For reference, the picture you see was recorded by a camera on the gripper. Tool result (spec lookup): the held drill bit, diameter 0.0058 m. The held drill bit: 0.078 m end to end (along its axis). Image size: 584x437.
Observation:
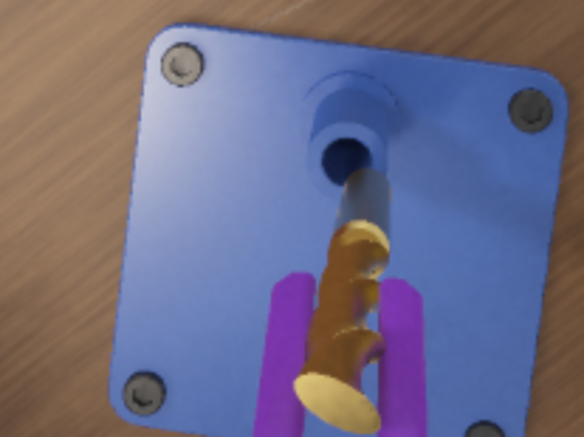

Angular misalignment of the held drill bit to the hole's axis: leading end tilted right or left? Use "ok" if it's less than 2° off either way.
ok
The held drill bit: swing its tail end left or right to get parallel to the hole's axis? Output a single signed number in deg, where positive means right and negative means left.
+1
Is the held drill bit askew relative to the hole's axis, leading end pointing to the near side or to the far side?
Far side
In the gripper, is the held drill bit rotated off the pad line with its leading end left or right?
Right
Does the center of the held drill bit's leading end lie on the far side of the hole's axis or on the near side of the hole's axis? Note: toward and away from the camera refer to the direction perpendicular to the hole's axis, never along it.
Far side
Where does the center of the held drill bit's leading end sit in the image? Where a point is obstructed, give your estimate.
[367, 191]
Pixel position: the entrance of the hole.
[347, 162]
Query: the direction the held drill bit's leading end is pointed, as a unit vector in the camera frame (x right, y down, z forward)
[0.09, 0.06, 0.99]
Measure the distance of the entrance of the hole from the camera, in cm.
16.3 cm
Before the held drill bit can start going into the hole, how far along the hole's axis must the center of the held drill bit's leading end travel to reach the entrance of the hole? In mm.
Unclear from nearly end-on: probably 0 to 17 mm. A side view would help.
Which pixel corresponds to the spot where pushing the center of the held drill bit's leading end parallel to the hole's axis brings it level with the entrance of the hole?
[367, 182]
